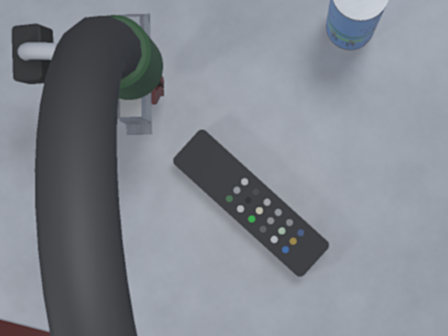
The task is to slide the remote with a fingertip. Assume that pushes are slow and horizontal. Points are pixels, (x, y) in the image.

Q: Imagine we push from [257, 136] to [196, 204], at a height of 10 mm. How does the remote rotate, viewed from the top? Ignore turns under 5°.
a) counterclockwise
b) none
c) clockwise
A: a
